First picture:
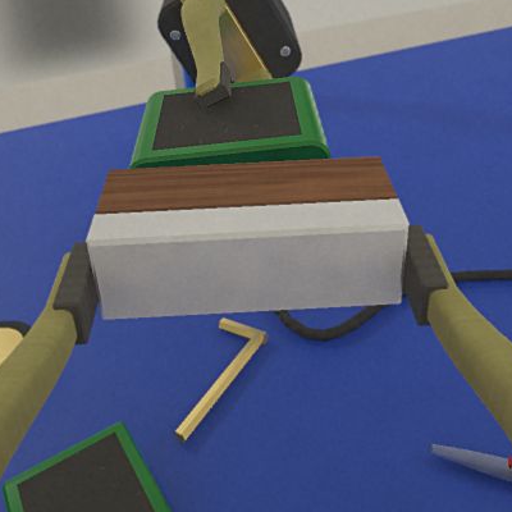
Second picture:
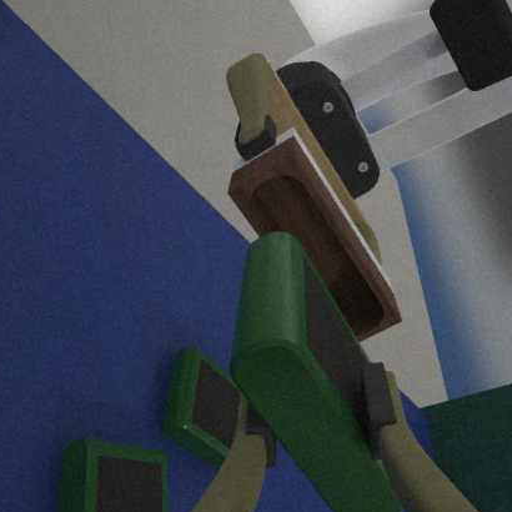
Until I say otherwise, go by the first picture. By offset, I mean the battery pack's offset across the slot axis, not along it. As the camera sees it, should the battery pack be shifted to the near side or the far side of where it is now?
the near side
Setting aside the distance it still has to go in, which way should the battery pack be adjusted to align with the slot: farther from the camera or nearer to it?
Nearer
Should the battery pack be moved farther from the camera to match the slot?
No
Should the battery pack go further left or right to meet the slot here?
right
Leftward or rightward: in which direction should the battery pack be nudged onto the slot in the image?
Rightward
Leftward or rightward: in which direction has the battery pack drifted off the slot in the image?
Leftward
